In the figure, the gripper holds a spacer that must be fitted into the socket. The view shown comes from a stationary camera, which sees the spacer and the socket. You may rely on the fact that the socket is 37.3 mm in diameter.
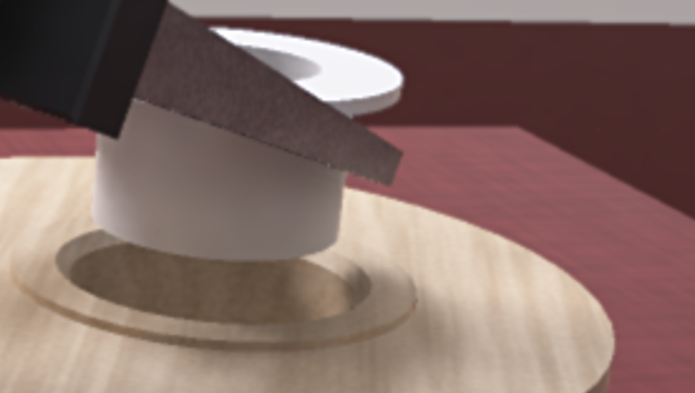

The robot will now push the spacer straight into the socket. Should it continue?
Yes. It's lined up and straight, so slide it straight in.

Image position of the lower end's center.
[215, 222]

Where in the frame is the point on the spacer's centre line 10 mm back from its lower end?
[222, 146]

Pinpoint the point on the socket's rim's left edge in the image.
[70, 256]

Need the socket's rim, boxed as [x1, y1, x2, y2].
[70, 226, 355, 318]

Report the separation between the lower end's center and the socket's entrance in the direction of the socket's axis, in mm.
6.7 mm

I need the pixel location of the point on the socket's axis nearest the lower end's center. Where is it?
[217, 220]

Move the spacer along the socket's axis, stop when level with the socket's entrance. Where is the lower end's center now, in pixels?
[210, 272]

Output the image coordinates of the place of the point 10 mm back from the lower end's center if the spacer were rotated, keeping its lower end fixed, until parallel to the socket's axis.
[222, 146]
